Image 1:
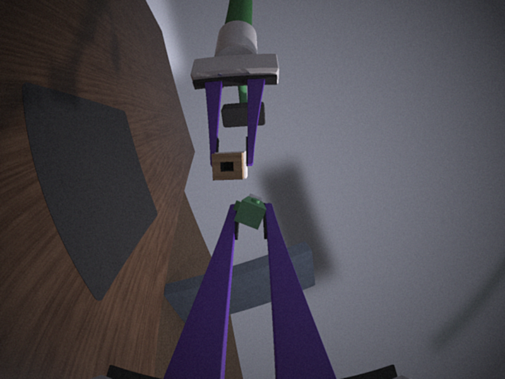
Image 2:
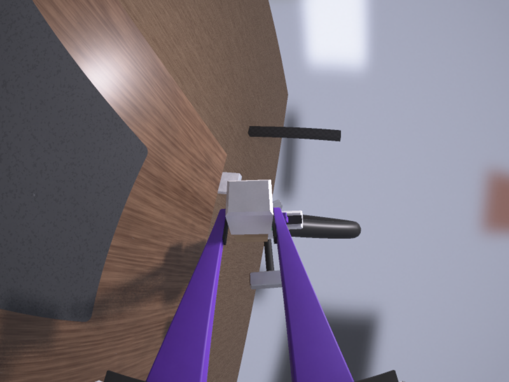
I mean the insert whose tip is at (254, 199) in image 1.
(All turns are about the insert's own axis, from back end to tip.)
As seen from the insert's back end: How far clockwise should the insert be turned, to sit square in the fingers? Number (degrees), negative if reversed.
-23
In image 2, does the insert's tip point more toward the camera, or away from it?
toward
